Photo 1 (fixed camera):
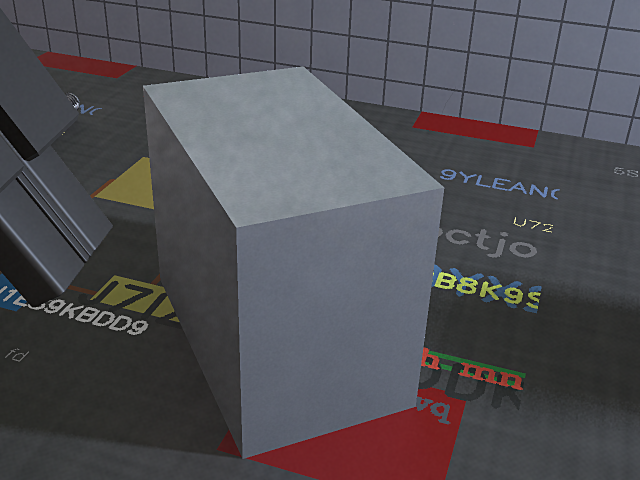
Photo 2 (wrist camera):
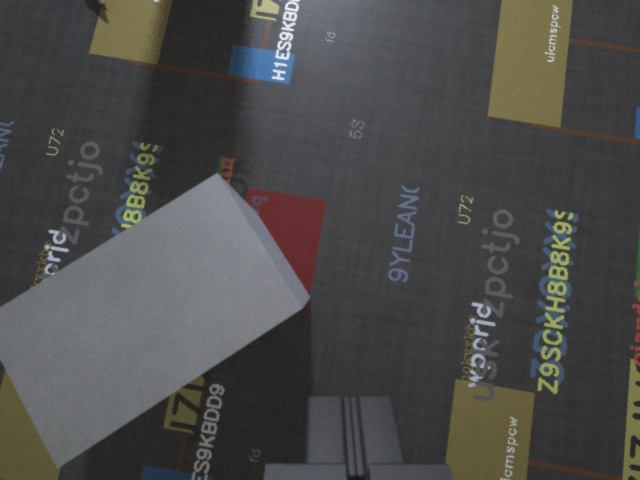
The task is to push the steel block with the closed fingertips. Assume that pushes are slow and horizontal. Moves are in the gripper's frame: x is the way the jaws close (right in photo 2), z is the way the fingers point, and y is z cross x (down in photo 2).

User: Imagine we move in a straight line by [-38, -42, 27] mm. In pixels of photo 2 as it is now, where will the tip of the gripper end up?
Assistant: [251, 272]

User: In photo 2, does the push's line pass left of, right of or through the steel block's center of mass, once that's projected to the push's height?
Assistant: Right of it

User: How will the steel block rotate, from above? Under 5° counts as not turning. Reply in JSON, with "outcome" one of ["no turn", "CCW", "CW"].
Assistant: {"outcome": "CCW"}
